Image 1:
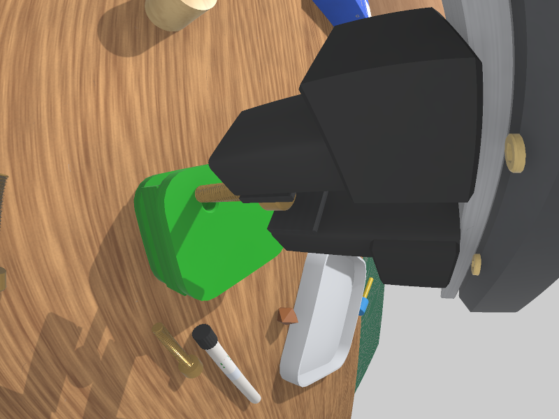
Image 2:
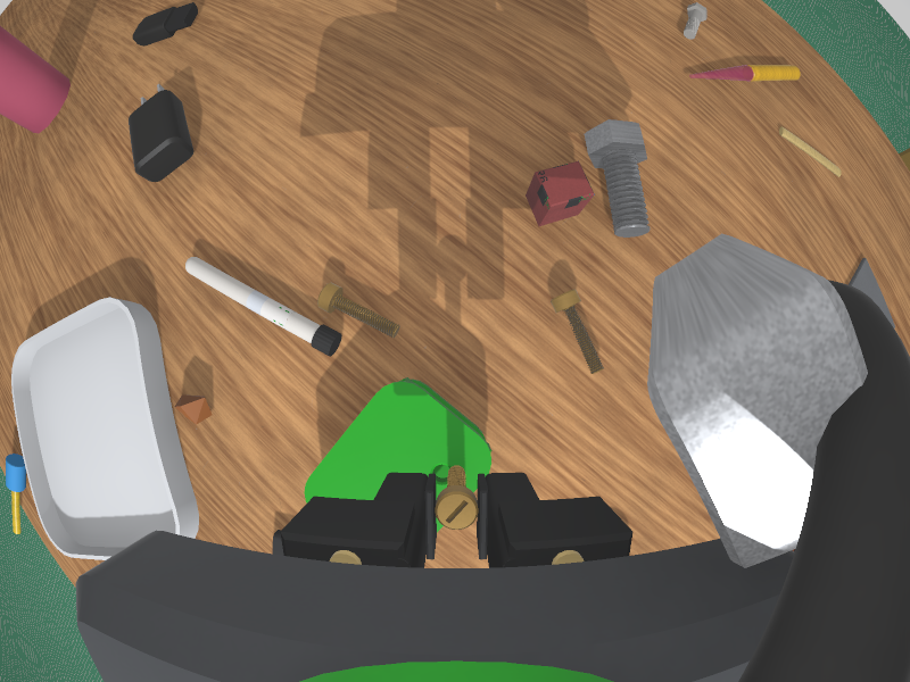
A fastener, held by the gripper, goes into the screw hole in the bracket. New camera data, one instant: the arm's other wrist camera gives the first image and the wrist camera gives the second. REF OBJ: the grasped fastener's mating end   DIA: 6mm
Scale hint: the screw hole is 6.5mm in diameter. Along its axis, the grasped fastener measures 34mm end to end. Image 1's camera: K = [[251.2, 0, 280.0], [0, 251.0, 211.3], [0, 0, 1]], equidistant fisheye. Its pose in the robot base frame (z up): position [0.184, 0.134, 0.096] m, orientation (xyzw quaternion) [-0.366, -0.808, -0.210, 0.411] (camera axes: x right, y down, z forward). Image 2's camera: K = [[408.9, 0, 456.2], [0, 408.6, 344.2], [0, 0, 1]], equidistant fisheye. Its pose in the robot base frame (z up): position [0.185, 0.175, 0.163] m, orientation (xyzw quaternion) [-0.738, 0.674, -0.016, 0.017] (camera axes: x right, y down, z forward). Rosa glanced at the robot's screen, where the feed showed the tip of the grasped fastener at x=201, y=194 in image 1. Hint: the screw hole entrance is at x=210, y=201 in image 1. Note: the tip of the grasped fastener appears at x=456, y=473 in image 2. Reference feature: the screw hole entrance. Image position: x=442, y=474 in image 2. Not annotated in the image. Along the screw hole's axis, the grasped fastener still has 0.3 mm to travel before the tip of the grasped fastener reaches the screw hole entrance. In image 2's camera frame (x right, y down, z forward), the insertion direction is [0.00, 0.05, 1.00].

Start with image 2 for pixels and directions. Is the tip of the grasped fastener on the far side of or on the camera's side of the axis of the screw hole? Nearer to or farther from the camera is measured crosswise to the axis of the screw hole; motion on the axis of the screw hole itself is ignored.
camera's side

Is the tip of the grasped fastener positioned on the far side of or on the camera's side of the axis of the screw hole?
camera's side

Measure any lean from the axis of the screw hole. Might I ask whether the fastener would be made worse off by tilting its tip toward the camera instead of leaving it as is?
Yes

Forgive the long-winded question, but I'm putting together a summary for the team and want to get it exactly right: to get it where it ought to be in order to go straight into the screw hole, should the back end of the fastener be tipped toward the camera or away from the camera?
Toward

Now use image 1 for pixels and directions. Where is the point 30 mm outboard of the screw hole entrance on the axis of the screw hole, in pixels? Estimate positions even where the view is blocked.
x=280, y=203

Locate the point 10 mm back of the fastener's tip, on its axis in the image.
x=221, y=192

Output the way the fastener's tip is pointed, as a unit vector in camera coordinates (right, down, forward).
[-0.83, 0.00, 0.55]

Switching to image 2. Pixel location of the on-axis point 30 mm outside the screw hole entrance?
x=438, y=502

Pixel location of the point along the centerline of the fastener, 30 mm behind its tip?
x=456, y=506

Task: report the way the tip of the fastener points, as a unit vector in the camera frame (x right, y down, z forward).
[0.00, 0.00, 1.00]

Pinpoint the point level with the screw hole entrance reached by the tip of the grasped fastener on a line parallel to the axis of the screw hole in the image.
x=456, y=472

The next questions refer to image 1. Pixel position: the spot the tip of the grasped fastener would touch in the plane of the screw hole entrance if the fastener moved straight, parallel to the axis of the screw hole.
x=200, y=194

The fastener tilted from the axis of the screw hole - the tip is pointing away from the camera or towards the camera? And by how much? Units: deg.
towards, 2°
